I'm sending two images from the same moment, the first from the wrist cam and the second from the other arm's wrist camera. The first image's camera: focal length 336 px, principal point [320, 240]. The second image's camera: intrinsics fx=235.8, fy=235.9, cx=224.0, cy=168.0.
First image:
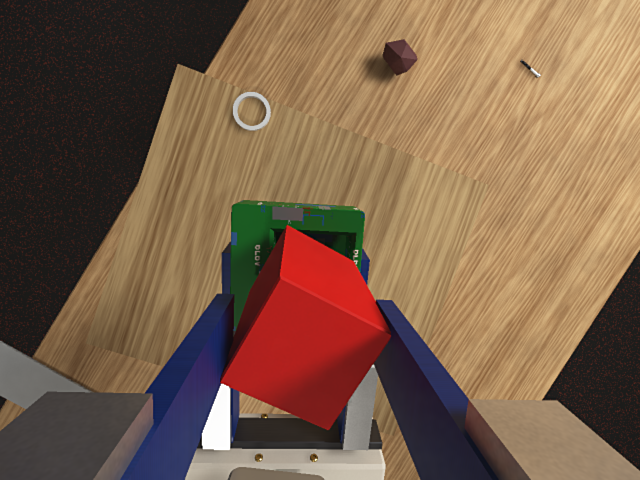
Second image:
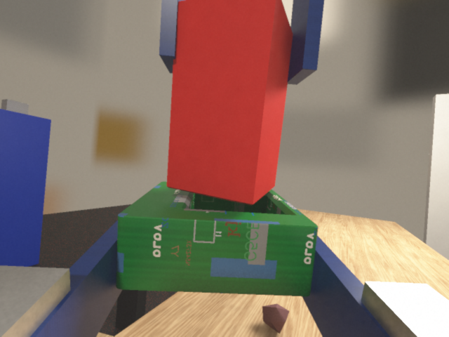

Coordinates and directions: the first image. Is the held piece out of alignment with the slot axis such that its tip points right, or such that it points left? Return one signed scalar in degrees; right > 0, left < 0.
0
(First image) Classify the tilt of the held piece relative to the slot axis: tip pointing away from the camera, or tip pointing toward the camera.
toward
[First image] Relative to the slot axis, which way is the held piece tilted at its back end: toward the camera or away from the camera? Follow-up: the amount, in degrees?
3 degrees away
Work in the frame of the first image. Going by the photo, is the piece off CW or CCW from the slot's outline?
It's off 26° CW.
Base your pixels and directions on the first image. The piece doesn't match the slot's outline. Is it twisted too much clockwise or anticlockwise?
clockwise
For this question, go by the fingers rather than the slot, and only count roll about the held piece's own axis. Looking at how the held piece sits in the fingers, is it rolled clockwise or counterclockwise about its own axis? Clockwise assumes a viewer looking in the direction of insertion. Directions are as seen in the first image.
clockwise
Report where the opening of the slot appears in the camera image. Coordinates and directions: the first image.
[311, 272]
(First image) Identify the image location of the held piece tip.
[301, 275]
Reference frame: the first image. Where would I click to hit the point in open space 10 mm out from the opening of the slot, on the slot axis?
[311, 278]
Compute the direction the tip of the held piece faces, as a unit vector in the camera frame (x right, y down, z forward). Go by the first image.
[-0.07, -0.24, 0.97]
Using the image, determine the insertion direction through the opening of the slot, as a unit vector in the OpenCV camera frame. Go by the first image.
[-0.06, -0.19, 0.98]
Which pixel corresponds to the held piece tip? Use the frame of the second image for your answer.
[225, 187]
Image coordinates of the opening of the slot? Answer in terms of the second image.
[234, 198]
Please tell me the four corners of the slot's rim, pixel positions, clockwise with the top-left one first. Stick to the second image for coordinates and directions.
[195, 187], [266, 192], [290, 213], [187, 207]
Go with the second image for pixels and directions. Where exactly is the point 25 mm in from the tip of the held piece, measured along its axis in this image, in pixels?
[230, 133]
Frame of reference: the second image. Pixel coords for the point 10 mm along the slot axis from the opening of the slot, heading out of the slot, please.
[236, 177]
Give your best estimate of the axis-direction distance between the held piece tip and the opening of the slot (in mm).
5
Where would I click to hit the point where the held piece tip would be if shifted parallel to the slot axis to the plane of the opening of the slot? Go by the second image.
[224, 197]
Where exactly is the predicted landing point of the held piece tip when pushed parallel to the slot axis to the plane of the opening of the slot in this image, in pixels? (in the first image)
[301, 272]
